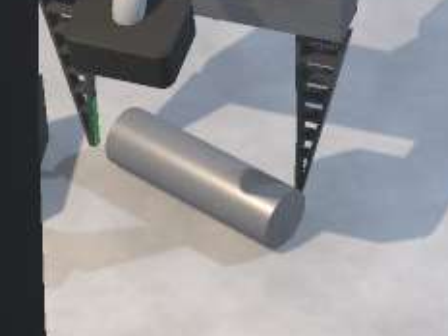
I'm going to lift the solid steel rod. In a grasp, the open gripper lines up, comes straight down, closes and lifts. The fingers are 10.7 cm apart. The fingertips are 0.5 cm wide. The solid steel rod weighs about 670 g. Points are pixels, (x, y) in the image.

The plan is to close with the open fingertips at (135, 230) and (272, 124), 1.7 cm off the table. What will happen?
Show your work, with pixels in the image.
Way in: clear.
The fingers overlap it by 1.5 cm from their tips.
Width at the pads: 3.1 cm
Once gripped, the pads press on it about 5° from head-on.
Weight: about 670 g
Center of mass: (203, 176), 0.2 cm horizontally from the middle of where it's gripped
The pads can hold that.
Answer: It's held firmly, and lifts cleanly.
